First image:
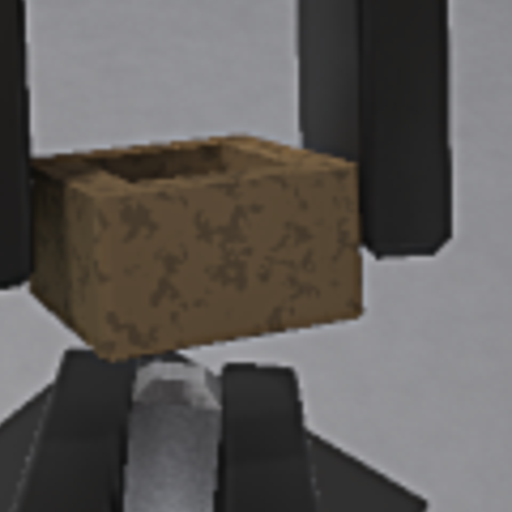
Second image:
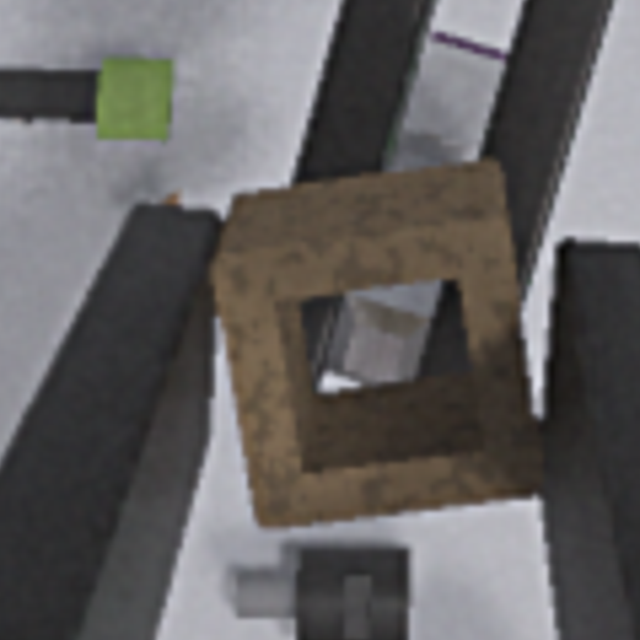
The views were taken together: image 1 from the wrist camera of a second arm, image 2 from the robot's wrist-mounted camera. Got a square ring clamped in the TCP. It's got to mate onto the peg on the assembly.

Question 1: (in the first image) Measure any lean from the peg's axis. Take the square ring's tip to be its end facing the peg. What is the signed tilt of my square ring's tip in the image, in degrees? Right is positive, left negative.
7°
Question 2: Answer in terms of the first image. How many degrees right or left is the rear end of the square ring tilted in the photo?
7° left.
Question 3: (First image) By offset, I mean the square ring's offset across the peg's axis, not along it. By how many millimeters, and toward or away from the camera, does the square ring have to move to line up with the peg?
11 mm away from the camera.
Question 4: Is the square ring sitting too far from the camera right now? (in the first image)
No
